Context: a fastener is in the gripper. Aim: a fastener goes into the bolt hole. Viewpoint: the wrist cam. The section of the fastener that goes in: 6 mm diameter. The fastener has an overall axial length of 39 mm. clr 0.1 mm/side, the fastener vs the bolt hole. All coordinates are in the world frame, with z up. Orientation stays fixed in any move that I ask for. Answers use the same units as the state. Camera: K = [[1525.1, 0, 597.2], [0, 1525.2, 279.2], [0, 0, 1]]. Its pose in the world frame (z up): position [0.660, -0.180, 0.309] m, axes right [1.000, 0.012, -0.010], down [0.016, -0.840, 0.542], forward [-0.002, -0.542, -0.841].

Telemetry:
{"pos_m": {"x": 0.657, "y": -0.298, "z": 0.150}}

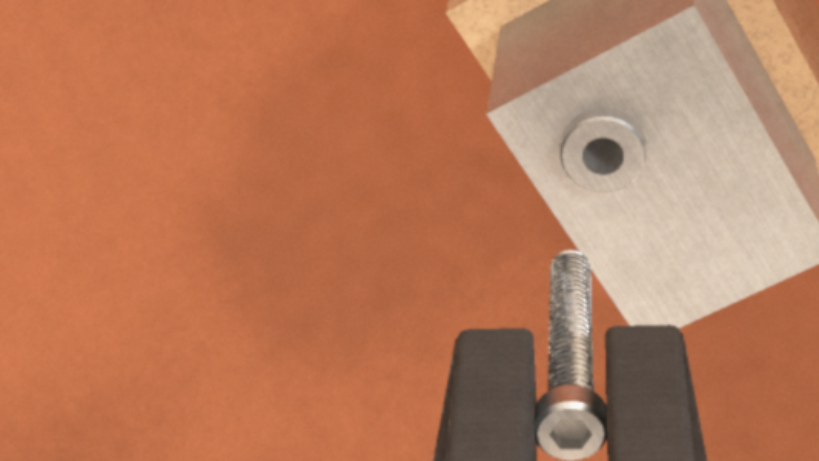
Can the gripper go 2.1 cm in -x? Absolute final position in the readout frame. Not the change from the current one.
{"x": 0.636, "y": -0.298, "z": 0.150}

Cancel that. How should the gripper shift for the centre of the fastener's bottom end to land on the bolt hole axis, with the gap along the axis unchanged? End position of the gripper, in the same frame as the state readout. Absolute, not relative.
{"x": 0.661, "y": -0.288, "z": 0.150}
